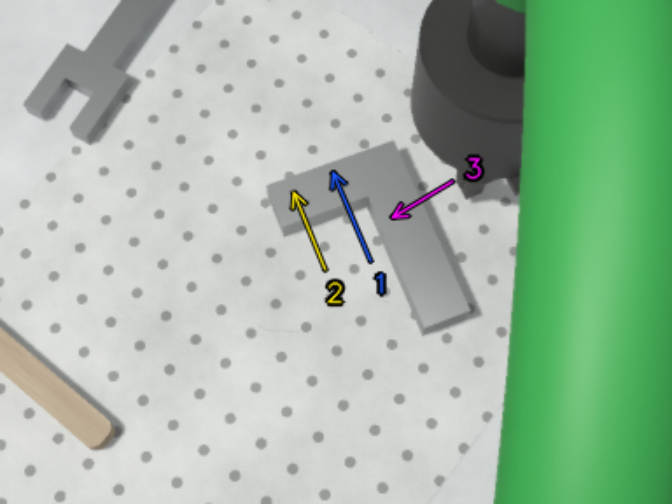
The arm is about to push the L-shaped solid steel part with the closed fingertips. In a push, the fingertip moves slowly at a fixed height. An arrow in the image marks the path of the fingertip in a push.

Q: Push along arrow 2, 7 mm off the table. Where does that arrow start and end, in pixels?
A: From (325, 269) to (293, 193)

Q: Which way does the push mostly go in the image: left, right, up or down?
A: up

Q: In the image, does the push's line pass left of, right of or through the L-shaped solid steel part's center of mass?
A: Left of it

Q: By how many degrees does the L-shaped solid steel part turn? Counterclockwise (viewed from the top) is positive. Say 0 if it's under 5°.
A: -22
